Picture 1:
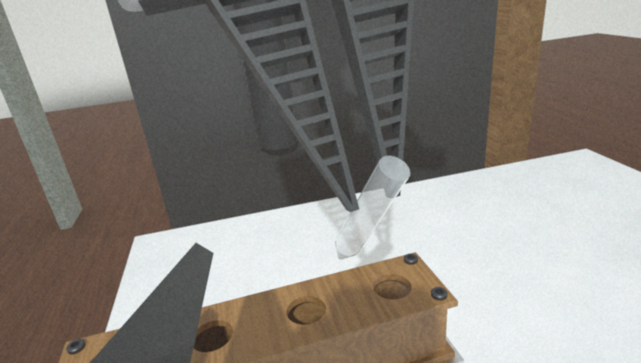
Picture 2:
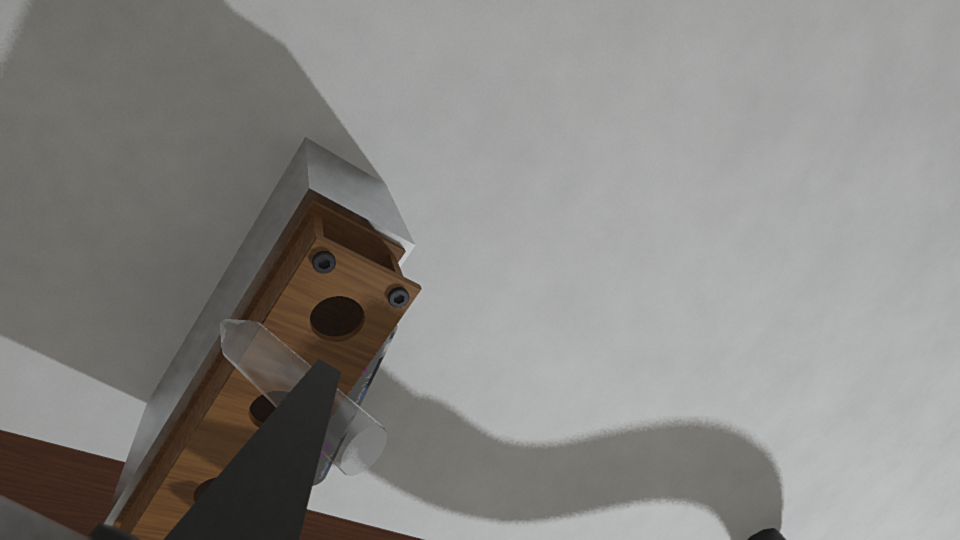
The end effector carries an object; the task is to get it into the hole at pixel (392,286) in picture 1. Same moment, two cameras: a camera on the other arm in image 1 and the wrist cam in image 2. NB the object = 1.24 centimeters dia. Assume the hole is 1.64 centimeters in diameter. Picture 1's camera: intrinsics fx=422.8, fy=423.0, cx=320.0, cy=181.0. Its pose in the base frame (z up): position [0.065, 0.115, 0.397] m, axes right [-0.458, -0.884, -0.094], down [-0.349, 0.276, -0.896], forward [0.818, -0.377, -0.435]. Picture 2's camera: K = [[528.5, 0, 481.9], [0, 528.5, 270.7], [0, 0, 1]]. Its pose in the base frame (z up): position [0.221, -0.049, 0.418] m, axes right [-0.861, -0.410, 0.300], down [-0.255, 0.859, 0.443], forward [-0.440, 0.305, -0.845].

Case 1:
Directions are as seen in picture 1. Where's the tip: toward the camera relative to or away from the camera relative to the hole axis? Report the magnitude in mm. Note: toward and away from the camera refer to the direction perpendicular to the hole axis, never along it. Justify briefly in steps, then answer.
Picture 1: tip at [340, 257], hole at [392, 286]
Picture 2: tip at [225, 323], hole at [337, 319]
Let g be the gap along the axis, d the offset away from picture 1's camera, and s the offset to the right in picture 1
s ≈ -22.6 mm
In picture 1 it looks 13.3 mm out along the axis: 0.76 g + 0.64 d + 0.05 s = 13.3
In picture 2 it looks -3.4 mm out along the axis: 0.52 g - 0.7 d - 0.49 s = -3.4
Solving: g = 1.0 mm, d = 21.4 mm
Final answer: Away, 21.4 mm
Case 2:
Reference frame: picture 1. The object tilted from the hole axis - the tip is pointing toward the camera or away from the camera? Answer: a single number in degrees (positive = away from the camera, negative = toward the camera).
22
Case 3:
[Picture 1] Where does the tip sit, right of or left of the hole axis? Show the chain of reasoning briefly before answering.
Tip at [340, 257], hole at [392, 286]
Gap along the axis ≈ 0.9 mm
Pushed straight in, it lands at [340, 258]
Its miss has a component of 50.0 px left
Scale that way ≈ 2.21 px/mm
Offset = 50.0 / 2.21 = 22.6 mm
Final answer: Left
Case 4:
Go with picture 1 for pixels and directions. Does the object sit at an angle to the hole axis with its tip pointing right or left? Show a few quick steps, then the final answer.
Tip at [340, 257]
50 mm back along its center line: [379, 192]
If it were straight, that would be at [331, 161]
The difference has a component of 46.6 px right
At about 2.44 px/mm, that's 46.6 / 2.44 = 19.1 mm
Its back end leans asin(19.1 / 50) = 22° that way, so its tip points left
Final answer: Left
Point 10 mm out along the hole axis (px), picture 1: [391, 267]
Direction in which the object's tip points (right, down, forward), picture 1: [-0.28, 0.64, 0.72]
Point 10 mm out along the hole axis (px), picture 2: [340, 337]
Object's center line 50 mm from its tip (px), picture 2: [326, 415]
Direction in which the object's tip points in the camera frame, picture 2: [-0.74, -0.37, 0.56]
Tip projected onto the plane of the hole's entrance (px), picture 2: [225, 322]
